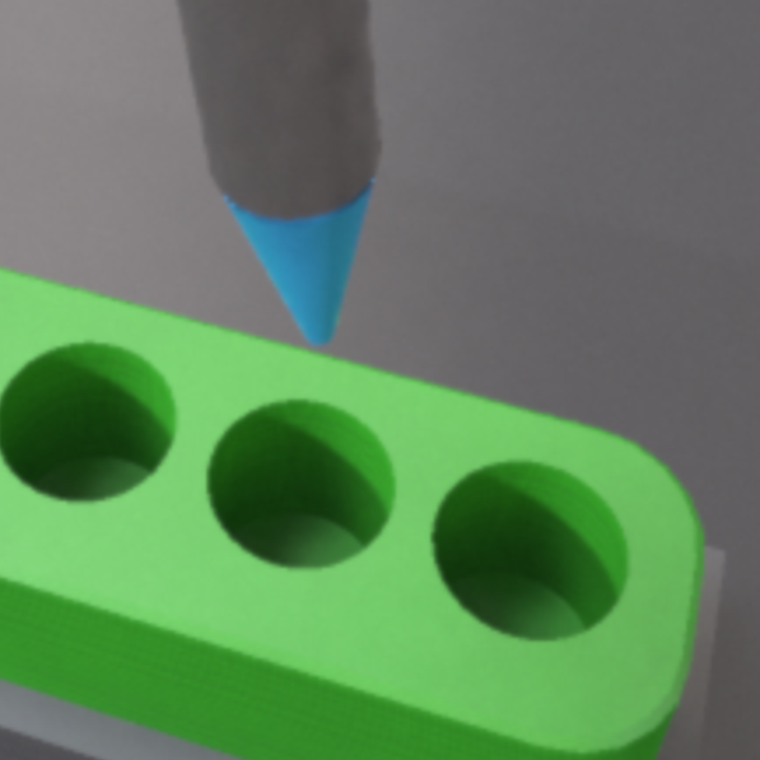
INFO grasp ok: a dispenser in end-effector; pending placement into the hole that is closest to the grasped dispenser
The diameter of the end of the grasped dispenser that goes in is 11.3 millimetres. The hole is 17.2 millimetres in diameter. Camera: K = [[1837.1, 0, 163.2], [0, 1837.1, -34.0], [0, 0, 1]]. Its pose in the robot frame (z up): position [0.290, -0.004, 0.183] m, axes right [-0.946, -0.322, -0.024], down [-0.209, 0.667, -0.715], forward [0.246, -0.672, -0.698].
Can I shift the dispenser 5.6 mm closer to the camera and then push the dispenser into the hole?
No. That move goes the wrong way. Tilt the dispenser's tail end 6.5° right, pivoting on its lower end. Shift the dispenser 5.6 mm farther from the camera. Then push it straight in.
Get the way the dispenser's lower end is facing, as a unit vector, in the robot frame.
[-0.11, -0.04, -0.99]
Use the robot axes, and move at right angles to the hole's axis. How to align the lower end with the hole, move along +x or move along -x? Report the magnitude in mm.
+x, 2.0 mm
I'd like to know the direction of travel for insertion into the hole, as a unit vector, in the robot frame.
[0.00, 0.00, -1.00]
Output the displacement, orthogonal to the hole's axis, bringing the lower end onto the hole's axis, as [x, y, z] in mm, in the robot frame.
[2.0, -5.2, 0.0]
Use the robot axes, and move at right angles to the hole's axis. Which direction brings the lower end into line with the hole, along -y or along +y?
-y
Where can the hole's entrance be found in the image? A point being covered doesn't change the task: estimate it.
(300, 481)
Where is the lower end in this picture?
(319, 332)
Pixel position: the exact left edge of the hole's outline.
(206, 473)
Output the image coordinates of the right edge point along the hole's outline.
(395, 489)
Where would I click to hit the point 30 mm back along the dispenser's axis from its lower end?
(282, 72)
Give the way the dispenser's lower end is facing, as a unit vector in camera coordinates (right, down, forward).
[0.14, 0.70, 0.70]
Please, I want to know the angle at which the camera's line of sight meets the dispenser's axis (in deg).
34.0°
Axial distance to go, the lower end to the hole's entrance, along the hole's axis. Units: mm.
31.6 mm
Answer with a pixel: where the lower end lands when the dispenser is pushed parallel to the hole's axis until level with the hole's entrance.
(306, 538)
